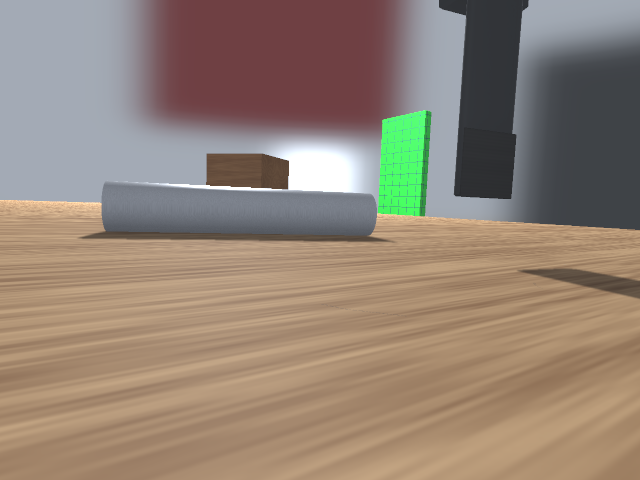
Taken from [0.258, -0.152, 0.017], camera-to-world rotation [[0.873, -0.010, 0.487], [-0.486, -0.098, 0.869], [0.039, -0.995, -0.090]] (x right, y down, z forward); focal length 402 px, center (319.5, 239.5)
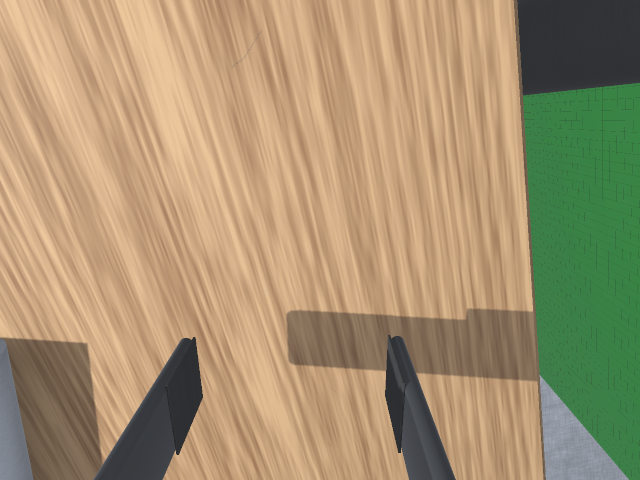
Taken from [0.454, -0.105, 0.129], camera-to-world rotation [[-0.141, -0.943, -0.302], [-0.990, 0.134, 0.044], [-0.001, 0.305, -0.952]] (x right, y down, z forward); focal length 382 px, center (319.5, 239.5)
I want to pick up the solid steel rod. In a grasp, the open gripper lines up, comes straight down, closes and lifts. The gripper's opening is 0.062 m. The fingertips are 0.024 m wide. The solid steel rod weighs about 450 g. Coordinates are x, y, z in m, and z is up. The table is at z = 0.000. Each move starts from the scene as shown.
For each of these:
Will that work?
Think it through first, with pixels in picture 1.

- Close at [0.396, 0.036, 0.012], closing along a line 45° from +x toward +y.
Open fingertips: [360, 215] and [377, 213]
Their height above the table: 0.012 m
Way in: clear.
The fingers overlap it by 0.012 m from their tips.
They meet a corner or a slope.
That's too steep for friction to hold.
Answer: No

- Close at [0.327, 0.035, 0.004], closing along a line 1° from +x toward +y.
Open fingertips: [191, 227] and [311, 228]
Their height above the table: 0.004 m
Way in: a finger hits the solid steel rod at [310, 191].
Answer: No
